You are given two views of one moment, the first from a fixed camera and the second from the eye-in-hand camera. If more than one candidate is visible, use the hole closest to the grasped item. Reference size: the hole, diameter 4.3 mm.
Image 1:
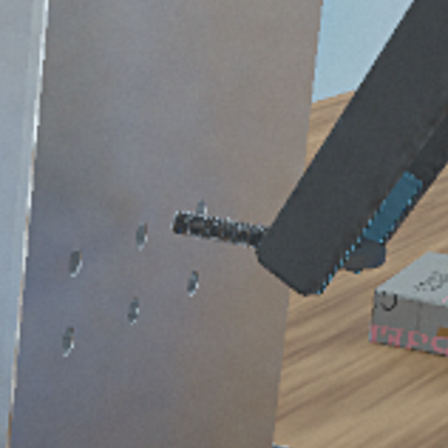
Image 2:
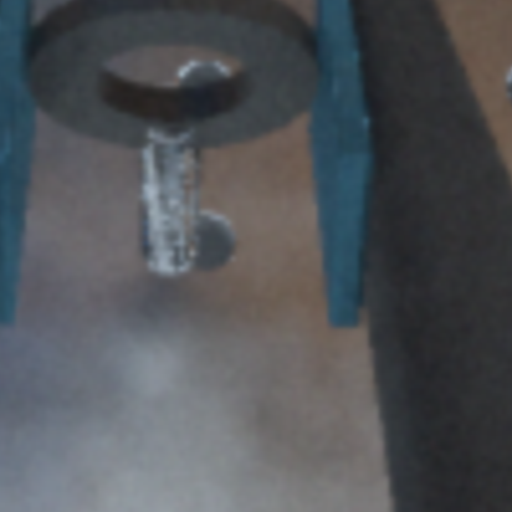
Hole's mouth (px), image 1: [141, 235]
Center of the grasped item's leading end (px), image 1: [176, 221]
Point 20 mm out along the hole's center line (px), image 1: [254, 256]
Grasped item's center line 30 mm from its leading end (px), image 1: [349, 253]
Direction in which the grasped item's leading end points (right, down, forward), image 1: [-0.86, -0.17, 0.49]
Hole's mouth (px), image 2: [206, 241]
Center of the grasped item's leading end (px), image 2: [168, 249]
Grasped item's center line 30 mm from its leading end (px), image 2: [174, 40]
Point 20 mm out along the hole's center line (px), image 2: [214, 116]
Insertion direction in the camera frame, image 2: [-0.02, 0.56, 0.83]
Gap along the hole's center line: 4.9 mm
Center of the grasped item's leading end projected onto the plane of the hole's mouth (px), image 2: [168, 276]
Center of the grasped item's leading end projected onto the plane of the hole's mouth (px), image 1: [149, 216]

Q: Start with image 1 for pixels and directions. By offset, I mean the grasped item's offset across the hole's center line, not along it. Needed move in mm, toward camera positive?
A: 2.1 mm

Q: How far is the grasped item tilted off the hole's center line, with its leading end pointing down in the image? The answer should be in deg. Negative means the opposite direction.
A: 0

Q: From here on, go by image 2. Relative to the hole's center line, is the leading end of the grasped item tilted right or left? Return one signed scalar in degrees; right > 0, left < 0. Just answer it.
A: 0

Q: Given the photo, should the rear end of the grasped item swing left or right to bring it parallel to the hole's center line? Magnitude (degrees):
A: 0 deg
